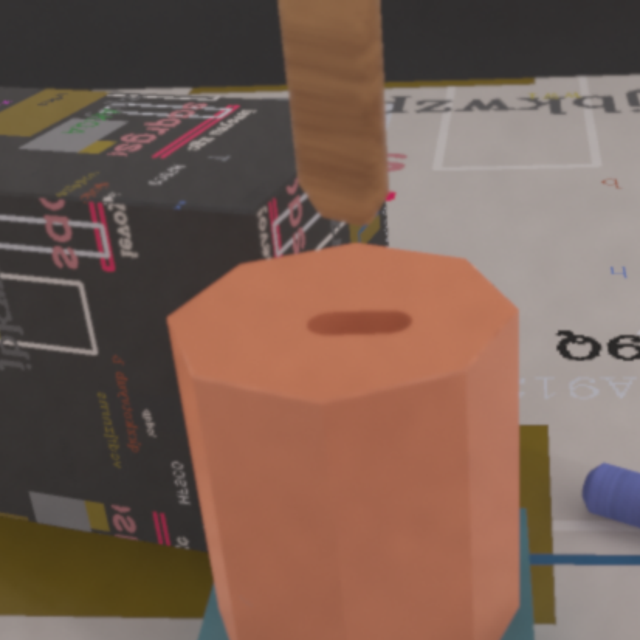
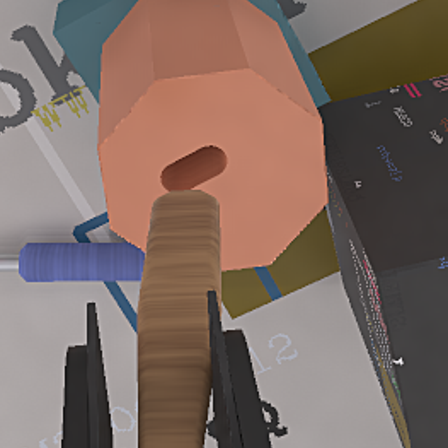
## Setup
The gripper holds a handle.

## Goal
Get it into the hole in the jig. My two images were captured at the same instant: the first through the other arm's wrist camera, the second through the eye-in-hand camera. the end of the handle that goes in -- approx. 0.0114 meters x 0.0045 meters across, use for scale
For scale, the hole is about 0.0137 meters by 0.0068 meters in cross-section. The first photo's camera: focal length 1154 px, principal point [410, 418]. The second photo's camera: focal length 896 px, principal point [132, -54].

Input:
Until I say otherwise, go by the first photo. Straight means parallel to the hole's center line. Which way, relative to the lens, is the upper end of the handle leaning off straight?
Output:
Toward the lens
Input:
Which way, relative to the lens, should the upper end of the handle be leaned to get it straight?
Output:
Away from the lens
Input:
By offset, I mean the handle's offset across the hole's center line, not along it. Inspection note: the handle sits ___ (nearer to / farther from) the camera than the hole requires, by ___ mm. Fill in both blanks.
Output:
Nearer to, 5 mm
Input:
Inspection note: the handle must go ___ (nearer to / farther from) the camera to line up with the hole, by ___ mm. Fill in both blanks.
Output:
Farther from, 5 mm
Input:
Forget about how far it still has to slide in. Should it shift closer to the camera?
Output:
No
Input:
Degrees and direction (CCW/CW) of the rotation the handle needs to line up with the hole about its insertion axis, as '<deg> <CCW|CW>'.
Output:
25.3 CCW
